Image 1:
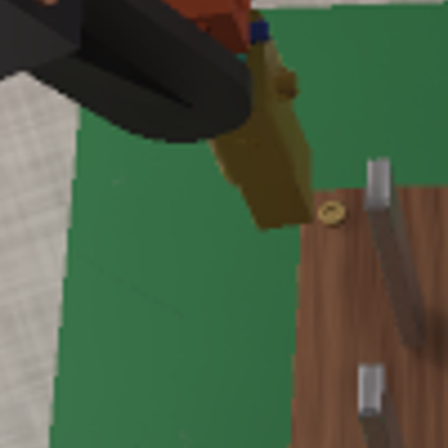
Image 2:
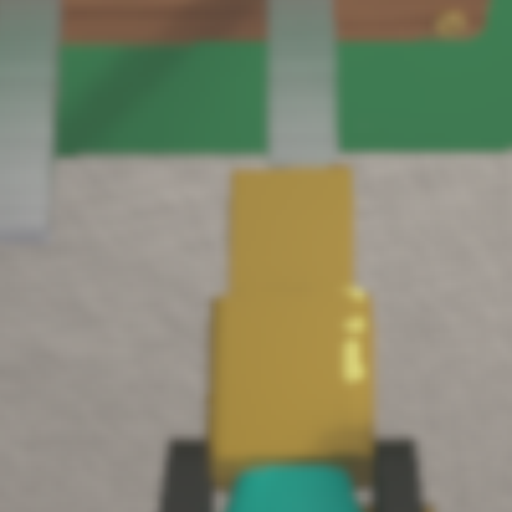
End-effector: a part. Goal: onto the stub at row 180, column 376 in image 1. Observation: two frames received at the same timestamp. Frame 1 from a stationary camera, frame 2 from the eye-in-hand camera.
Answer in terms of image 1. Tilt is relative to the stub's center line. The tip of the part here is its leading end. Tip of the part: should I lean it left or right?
Left.
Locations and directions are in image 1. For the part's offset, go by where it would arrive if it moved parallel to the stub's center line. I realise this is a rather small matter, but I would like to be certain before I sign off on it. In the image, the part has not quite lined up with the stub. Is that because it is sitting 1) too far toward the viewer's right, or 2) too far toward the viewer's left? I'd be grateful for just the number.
2
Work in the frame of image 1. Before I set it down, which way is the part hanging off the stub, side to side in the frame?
Left
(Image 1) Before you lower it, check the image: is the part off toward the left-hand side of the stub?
Yes
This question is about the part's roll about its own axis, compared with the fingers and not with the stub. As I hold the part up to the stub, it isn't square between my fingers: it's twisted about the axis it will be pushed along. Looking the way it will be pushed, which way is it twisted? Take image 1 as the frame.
Counterclockwise
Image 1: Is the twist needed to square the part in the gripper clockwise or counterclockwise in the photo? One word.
clockwise
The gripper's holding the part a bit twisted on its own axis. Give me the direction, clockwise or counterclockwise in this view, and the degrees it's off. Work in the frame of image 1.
Counterclockwise, 5°
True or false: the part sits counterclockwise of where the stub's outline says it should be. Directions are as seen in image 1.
True.
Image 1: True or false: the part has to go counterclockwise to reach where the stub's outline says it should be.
False.
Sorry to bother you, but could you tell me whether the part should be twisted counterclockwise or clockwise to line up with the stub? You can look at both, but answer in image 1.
Clockwise
